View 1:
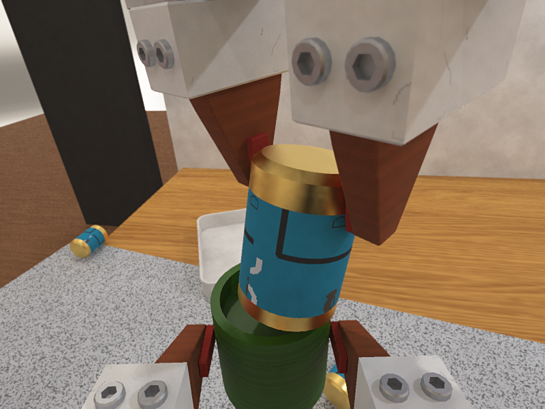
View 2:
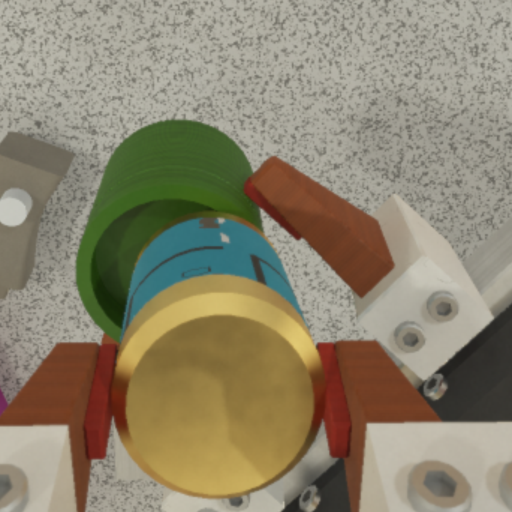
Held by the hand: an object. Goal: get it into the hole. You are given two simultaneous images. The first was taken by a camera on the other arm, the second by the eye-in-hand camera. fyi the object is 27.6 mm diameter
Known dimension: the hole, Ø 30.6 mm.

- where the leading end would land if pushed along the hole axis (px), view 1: (286, 305)
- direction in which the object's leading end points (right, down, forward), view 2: [-0.05, -0.09, 0.99]
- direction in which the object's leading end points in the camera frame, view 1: [-0.13, 0.91, 0.39]
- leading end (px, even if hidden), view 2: (208, 282)

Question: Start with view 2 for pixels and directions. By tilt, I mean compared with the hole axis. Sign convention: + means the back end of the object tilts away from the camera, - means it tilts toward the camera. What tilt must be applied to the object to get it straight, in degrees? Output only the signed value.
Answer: +11

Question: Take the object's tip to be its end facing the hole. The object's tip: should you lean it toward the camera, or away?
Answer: toward
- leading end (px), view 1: (285, 299)
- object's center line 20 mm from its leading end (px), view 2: (212, 330)
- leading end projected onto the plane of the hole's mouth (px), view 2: (207, 275)
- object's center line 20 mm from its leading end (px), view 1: (297, 238)
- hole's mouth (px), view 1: (271, 293)
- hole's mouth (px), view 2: (172, 274)
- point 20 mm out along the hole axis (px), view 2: (167, 341)
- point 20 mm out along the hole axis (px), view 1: (268, 238)

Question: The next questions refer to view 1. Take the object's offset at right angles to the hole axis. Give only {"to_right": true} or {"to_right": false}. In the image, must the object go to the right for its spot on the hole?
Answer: {"to_right": false}

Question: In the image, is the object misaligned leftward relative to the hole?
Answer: No
